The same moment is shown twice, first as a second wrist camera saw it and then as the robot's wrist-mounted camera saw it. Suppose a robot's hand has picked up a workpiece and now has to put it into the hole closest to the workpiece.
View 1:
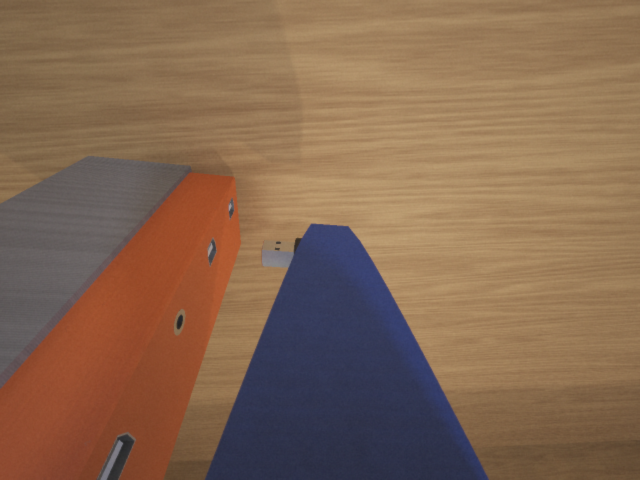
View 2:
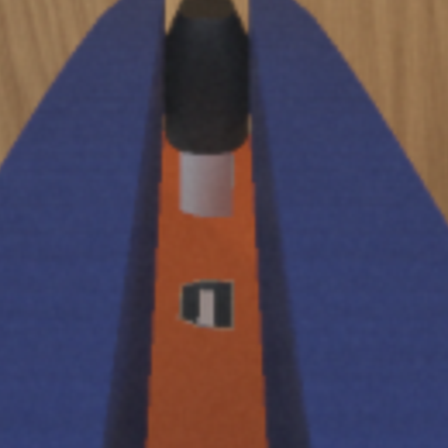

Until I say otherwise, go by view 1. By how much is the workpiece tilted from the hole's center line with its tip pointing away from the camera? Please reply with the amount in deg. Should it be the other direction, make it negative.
2

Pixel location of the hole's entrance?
(211, 250)

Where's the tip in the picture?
(263, 251)

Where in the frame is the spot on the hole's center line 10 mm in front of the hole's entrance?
(239, 252)

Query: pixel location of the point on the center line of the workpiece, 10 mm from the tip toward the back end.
(289, 253)

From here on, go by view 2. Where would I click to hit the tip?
(206, 198)

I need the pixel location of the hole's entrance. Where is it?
(206, 303)

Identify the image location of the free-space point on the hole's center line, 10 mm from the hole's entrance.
(208, 250)

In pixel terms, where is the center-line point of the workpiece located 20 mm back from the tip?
(206, 83)

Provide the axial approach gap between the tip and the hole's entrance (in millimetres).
18.8

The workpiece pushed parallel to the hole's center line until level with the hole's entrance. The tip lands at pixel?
(203, 298)

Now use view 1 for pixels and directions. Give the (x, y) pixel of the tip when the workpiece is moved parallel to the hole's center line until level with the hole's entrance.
(212, 248)
